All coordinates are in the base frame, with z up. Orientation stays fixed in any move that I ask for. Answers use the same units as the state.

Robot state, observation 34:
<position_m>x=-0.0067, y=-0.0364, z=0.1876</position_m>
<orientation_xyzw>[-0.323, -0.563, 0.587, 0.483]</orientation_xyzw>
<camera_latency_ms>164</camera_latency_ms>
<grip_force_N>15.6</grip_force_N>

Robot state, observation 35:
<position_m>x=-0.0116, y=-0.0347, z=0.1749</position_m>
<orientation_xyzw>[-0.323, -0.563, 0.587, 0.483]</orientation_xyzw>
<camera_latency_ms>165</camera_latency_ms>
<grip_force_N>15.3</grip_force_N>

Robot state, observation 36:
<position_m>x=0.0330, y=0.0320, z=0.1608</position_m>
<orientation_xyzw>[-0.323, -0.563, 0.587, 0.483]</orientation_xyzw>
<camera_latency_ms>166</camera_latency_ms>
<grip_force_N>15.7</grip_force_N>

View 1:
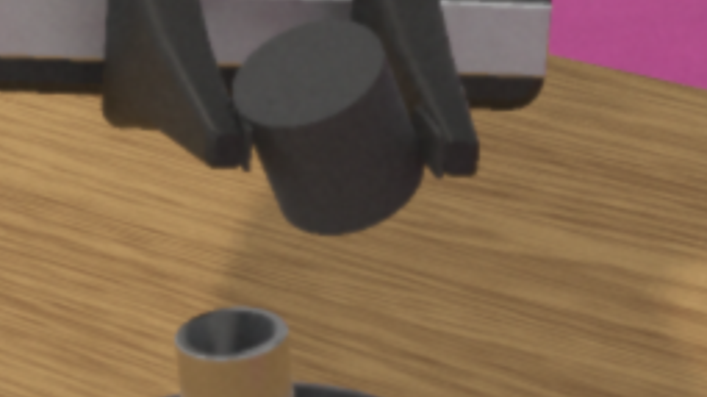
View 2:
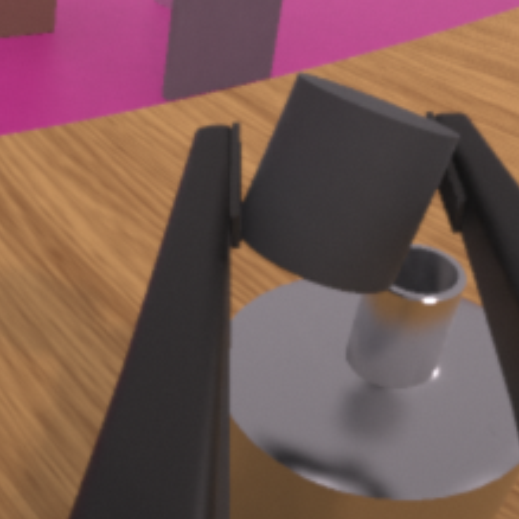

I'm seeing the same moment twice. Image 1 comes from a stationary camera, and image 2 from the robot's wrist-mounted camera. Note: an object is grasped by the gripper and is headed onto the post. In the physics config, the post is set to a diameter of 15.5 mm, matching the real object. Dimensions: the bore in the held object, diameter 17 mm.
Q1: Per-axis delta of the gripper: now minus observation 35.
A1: x=0.0446, y=0.0667, z=-0.0141
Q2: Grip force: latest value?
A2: 15.7 N
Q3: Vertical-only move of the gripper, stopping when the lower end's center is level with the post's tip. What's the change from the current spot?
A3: x=0.0000, y=0.0000, z=-0.0130
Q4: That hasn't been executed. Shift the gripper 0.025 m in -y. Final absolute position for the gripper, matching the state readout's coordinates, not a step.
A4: x=0.0330, y=0.0070, z=0.1608
